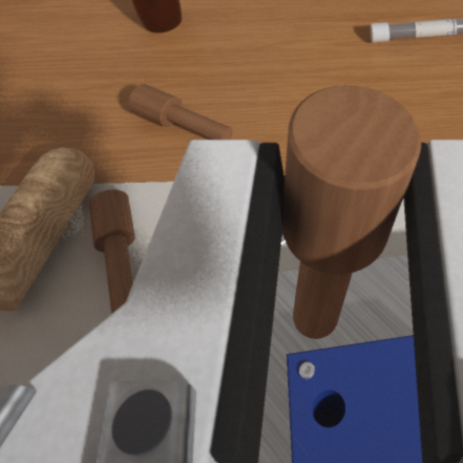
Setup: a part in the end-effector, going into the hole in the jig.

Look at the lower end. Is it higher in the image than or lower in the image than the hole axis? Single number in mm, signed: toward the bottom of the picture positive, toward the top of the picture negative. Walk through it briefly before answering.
Lower end at [315, 315], hole at [328, 408]
Gap along the axis ≈ 60.4 mm
Pushed straight in, it lands at [328, 403]
Its miss has a component of 4.6 px toward the top of the picture
Scale that way ≈ 4.26 px/mm
Offset = 4.6 / 4.26 = 1.1 mm
Final answer: -1.1
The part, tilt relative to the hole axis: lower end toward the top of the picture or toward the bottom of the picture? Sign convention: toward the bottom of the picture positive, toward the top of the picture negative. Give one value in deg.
0
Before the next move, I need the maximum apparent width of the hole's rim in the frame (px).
38 px
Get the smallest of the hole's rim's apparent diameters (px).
33 px
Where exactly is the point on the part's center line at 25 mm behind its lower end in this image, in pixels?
[330, 250]
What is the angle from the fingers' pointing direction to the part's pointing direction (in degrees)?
90°
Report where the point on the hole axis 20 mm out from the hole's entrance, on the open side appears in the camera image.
[325, 386]
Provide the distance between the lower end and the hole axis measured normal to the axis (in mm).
1.1 mm
